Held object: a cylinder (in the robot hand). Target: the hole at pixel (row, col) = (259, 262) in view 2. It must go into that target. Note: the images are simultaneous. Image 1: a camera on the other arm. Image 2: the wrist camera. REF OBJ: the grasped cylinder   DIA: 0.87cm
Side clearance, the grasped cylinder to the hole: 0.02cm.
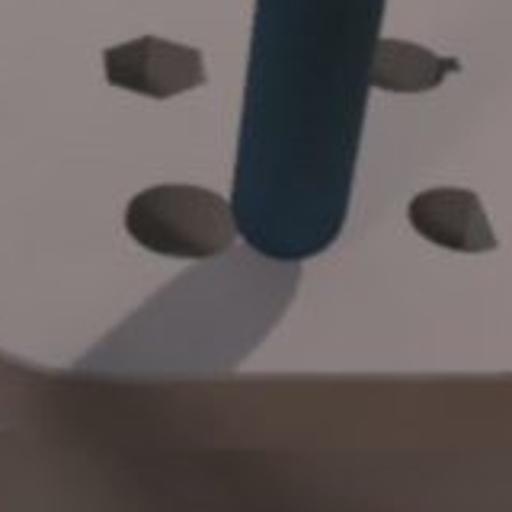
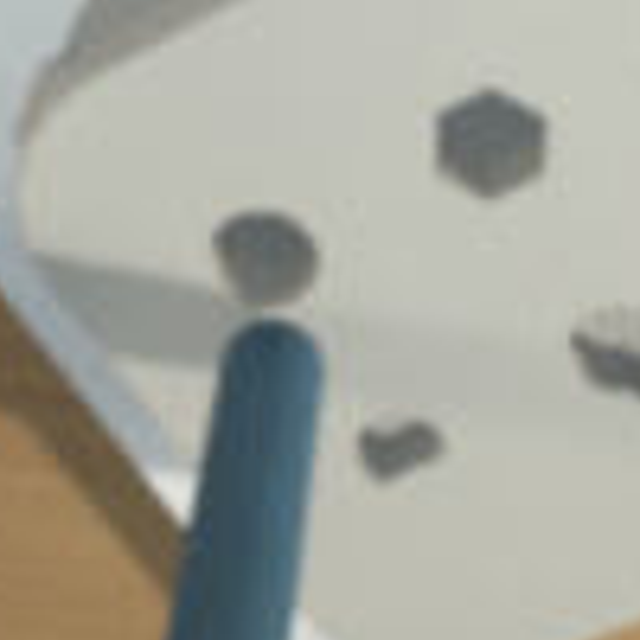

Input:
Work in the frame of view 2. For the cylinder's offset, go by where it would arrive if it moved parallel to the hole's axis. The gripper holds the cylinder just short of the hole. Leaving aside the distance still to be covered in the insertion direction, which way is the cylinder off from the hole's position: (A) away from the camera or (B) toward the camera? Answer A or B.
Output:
A
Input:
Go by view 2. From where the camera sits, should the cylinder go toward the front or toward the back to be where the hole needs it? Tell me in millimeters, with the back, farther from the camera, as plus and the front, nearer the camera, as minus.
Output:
-7.6 mm
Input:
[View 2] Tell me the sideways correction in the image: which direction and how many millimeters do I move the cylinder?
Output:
Left, 2.3 mm
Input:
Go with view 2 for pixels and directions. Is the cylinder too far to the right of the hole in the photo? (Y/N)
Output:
Y
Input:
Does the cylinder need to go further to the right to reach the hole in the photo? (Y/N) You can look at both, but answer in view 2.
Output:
N
